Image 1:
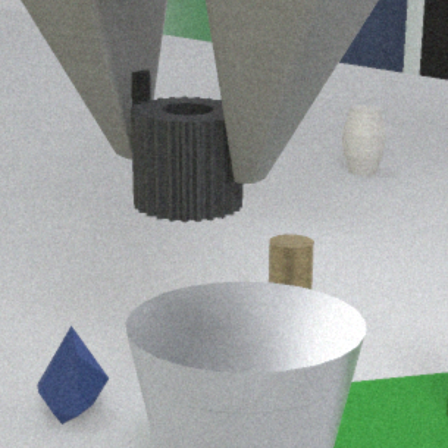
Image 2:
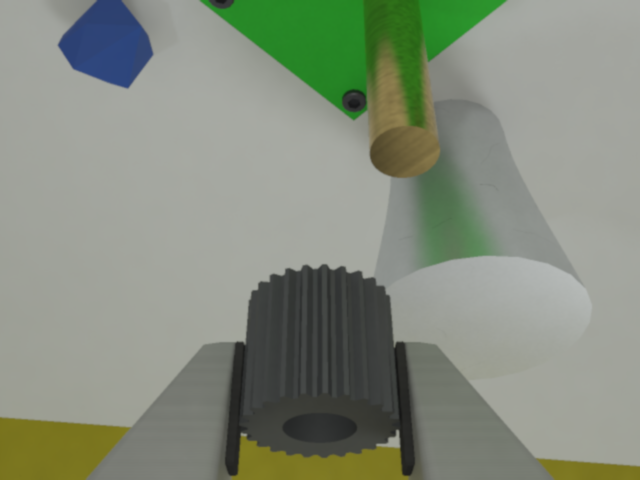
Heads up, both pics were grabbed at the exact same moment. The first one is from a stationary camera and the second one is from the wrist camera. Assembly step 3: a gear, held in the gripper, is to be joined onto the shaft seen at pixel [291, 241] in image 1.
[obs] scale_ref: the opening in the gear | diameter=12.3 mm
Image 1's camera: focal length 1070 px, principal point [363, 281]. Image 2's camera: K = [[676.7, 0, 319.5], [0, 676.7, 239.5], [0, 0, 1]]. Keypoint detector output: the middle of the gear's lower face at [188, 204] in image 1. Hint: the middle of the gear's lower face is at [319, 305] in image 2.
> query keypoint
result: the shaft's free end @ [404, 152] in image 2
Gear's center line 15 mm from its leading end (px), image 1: [187, 144]
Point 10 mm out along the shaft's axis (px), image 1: [292, 204]
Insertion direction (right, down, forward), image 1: [-0.05, 0.94, 0.34]
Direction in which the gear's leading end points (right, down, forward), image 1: [-0.05, 0.92, 0.38]
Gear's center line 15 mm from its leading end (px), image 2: [319, 379]
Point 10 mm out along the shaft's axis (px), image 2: [408, 195]
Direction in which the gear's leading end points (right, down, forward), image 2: [0.00, -0.78, 0.62]
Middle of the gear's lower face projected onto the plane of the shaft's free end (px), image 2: [321, 249]
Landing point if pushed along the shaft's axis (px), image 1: [188, 256]
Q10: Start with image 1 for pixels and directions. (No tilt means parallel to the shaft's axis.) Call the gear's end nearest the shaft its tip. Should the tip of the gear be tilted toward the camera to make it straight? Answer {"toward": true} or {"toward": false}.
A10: {"toward": true}
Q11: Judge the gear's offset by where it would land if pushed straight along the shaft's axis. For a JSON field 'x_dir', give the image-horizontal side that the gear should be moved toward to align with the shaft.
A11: right
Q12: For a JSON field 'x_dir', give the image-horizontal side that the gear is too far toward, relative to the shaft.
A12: left
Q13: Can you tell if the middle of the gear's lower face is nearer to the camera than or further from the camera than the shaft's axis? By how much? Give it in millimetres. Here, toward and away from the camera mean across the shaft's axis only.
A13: Nearer, 13.9 mm
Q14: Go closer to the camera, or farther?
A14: Farther.
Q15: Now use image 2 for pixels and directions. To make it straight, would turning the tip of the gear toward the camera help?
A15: No
